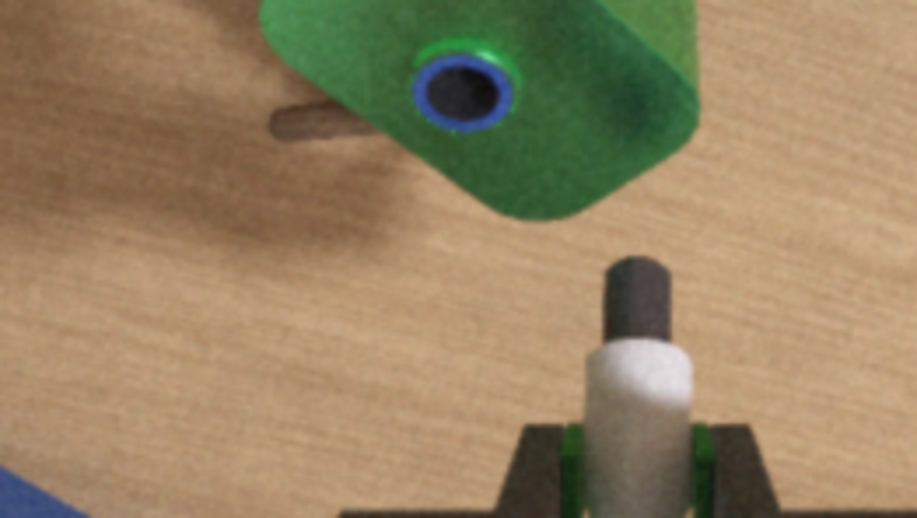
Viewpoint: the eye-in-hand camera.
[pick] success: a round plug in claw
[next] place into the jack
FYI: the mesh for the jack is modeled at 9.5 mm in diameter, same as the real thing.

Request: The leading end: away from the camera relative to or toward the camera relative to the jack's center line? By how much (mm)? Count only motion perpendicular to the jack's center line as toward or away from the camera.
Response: 17.6 mm away
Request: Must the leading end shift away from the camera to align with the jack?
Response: no
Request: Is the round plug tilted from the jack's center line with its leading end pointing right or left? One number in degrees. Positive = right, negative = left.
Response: -1
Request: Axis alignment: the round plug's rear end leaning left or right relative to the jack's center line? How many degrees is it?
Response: 1 deg right
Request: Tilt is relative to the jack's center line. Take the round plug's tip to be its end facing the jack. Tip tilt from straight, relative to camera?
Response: 12° toward the camera.
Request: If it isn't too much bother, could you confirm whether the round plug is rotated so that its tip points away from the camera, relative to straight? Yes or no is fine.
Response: No
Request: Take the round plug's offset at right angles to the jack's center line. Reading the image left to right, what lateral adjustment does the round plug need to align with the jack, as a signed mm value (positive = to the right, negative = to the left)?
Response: -23.7 mm
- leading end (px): [637, 267]
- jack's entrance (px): [462, 93]
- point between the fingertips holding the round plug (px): [637, 477]
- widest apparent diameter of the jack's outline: 75 px
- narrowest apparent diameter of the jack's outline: 57 px
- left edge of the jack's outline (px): [425, 92]
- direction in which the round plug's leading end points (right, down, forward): [0.00, -0.93, 0.36]
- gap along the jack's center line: 11.8 mm
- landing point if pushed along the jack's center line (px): [637, 203]
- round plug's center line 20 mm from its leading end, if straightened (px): [636, 389]
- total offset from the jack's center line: 29.5 mm
